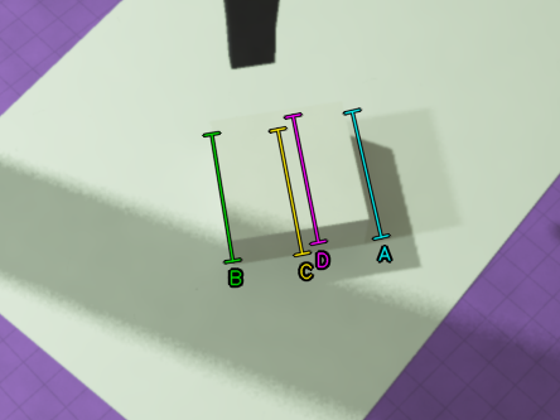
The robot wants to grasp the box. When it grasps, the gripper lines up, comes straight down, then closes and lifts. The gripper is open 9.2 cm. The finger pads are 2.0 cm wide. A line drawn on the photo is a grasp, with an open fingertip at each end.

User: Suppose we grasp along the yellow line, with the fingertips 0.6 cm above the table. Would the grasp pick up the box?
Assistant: Yes
